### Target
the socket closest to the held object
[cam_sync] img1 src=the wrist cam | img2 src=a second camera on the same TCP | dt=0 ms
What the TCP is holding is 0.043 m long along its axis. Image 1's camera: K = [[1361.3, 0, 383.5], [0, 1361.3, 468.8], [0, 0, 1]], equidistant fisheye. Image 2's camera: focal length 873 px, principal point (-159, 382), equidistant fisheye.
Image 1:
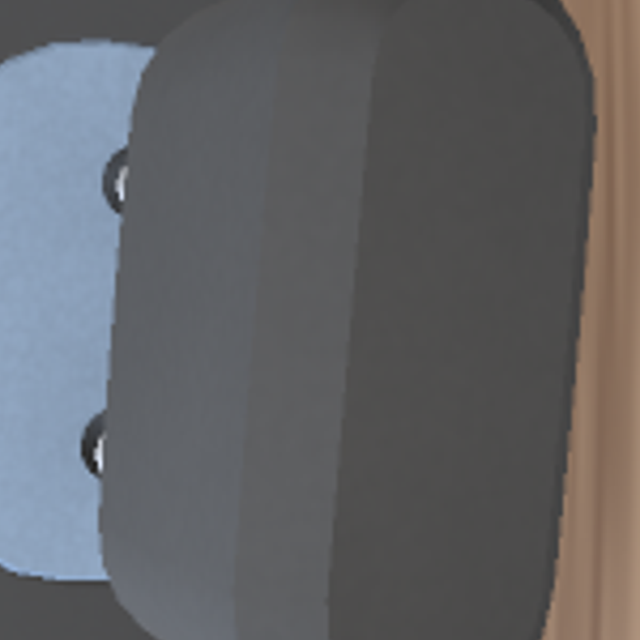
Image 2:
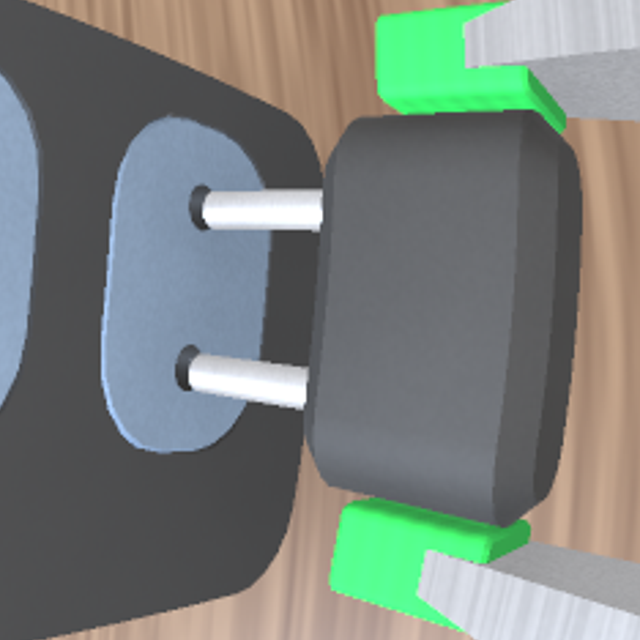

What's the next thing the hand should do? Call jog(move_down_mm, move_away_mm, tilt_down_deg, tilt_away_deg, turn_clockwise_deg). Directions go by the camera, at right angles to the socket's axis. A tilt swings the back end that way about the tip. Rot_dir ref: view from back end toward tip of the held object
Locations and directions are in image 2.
jog(-0.3, -0.1, 0, 0, 0)
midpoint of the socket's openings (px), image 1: (127, 313)
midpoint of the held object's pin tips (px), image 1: (132, 318)
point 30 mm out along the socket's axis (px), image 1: (313, 326)
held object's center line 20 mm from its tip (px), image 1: (245, 327)
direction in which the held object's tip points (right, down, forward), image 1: [-0.49, -0.13, 0.86]
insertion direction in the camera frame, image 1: [-0.49, -0.13, 0.86]
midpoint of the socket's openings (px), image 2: (197, 287)
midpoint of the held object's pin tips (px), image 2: (205, 291)
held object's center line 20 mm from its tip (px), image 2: (354, 302)
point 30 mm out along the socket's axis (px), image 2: (430, 305)
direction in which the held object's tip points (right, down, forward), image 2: [-0.49, -0.13, 0.86]
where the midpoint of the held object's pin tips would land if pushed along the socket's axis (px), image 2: (197, 290)
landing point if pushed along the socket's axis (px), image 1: (127, 318)
